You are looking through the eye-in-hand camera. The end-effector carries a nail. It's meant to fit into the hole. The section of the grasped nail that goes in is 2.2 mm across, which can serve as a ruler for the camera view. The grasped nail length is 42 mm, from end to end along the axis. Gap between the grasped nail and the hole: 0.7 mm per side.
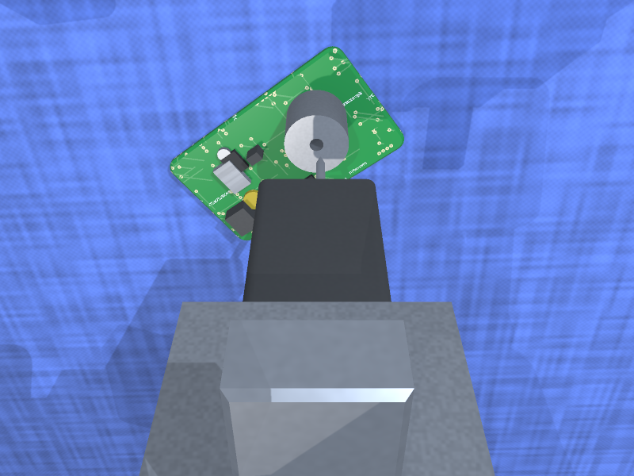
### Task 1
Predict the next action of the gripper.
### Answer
Move the nail 0.0010 m left. Then push it straight in.
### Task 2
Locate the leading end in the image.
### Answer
(320, 157)
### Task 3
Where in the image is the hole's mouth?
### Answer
(316, 144)
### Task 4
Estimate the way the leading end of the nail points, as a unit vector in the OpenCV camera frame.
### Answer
[0.00, -0.61, 0.79]
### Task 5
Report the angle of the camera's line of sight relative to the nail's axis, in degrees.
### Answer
30
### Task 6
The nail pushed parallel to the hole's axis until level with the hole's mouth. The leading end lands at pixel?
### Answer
(320, 145)
